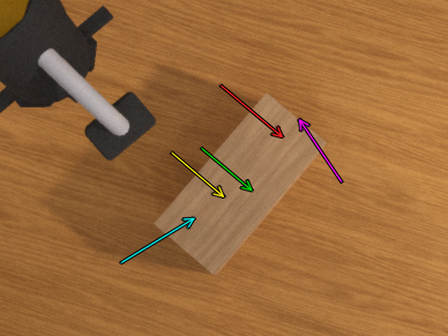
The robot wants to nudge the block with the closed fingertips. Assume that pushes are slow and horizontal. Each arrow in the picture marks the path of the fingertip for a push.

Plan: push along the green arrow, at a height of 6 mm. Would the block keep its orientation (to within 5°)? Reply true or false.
false
